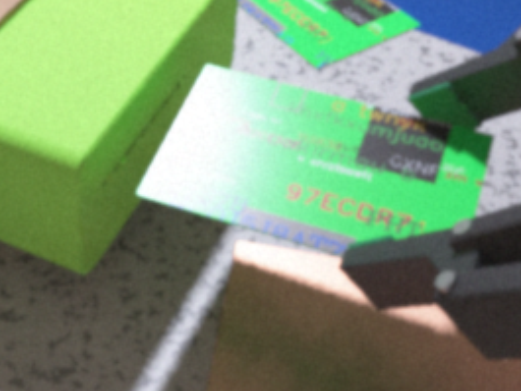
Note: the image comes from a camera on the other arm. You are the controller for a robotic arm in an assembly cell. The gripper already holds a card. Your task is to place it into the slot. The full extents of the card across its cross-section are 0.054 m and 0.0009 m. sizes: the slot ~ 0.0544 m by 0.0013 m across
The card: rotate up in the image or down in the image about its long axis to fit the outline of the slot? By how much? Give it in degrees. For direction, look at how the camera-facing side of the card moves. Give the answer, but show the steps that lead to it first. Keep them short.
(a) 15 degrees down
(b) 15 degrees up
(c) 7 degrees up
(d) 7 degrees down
Across its leading end, its midline runs from (138,190) to (204,68)
Matched to the slot, that would run from (137,183) to (205,76)
So it's rolled about 7° down in the image
Final answer: c

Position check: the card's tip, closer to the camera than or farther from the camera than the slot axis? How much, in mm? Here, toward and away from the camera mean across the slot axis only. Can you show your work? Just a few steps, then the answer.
Leading end at (173,126), slot at (146,128)
Gap along the axis ≈ 9.9 mm
Pushed straight in, it lands at (143,116)
Its miss has a component of 6.5 px closer to the camera
Scale that way ≈ 1.11 px/mm
Offset = 6.5 / 1.11 = 5.9 mm
Final answer: Closer, 5.9 mm

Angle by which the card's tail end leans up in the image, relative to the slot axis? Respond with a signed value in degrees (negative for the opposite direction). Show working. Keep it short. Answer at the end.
Leading end at (173,126)
50 mm back along its center line: (341,171)
If it were straight, that would be at (338,182)
The difference has a component of 11.0 px up in the image
At about 3.63 px/mm, that's 11.0 / 3.63 = 3.0 mm
Its tail end leans asin(3.0 / 50) = 3° that way, so its leading end points down in the image
Final answer: 3
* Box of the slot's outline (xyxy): [104, 78, 182, 184]
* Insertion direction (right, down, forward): [-0.88, -0.29, 0.37]
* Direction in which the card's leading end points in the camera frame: [-0.91, -0.23, 0.36]
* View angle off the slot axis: 71 degrees
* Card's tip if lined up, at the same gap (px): (175,138)
